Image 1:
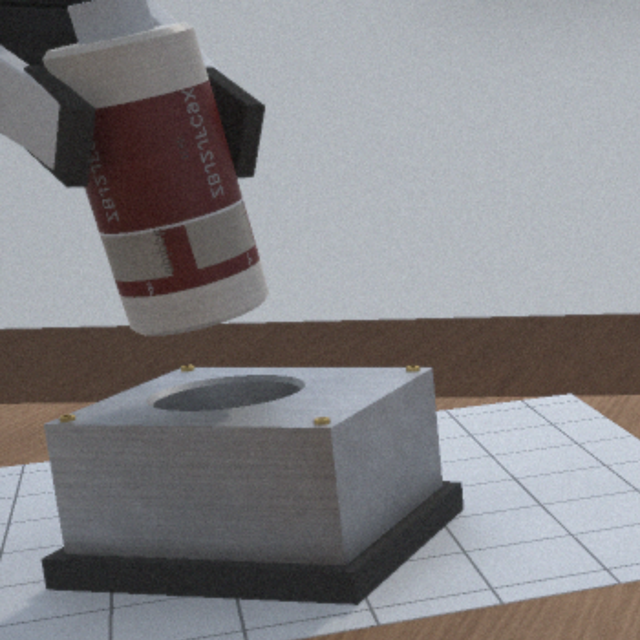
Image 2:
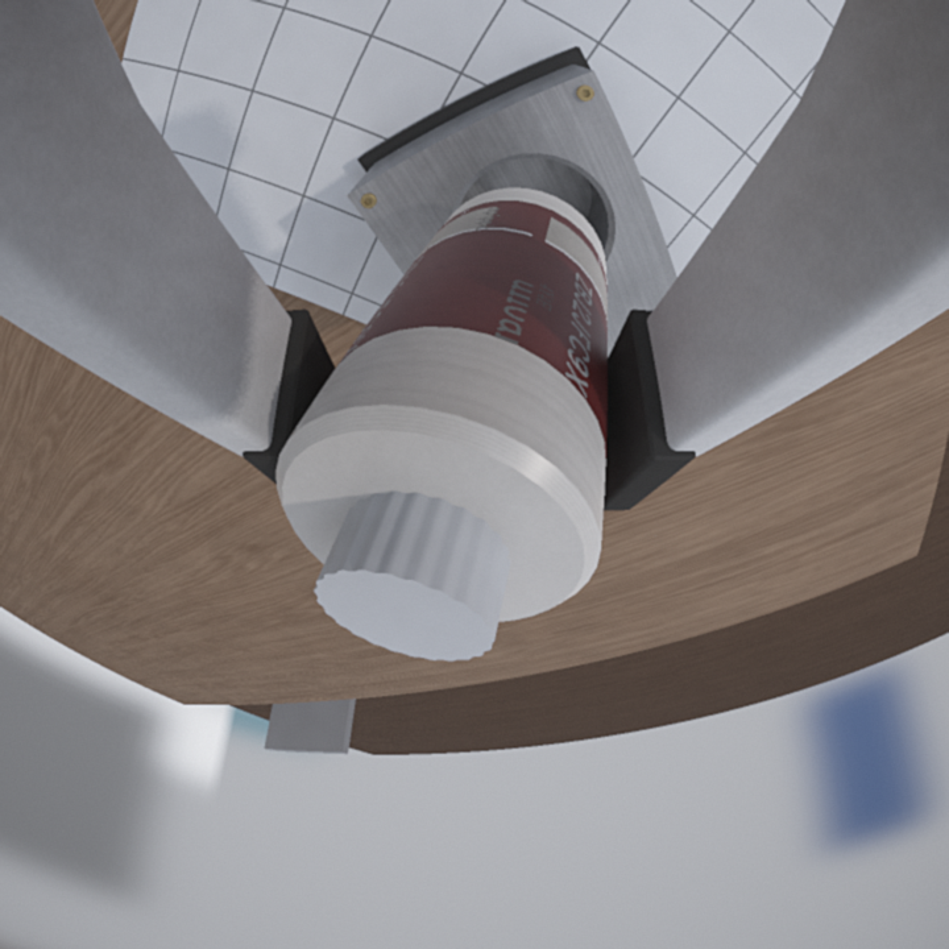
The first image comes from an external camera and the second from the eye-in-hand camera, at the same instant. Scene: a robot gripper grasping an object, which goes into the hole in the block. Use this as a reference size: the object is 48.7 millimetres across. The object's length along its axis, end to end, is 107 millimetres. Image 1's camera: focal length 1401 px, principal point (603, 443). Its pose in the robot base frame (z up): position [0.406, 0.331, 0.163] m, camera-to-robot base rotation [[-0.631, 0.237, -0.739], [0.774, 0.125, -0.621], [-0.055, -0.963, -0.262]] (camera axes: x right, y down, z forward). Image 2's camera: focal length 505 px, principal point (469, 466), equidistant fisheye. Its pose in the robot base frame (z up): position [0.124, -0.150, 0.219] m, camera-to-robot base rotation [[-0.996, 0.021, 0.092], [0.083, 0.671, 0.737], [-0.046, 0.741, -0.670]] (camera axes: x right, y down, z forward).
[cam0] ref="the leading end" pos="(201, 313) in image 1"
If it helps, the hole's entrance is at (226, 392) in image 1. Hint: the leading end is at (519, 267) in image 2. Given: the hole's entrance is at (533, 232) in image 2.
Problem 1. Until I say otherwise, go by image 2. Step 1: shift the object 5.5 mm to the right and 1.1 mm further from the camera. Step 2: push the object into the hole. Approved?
Not yet. Tilt the object's rear end 9 degrees to the right and 3 degrees further from the camera, pivoting on its leading end. Then make that move, and guide it straight in.
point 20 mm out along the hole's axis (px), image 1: (219, 337)
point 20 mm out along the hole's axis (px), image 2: (537, 255)
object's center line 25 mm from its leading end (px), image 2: (506, 308)
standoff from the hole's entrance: 29.3 mm
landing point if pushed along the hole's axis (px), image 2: (516, 231)
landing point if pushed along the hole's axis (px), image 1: (212, 395)
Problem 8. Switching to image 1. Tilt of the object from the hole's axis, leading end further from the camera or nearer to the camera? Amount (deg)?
4 degrees further
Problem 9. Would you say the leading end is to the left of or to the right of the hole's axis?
left
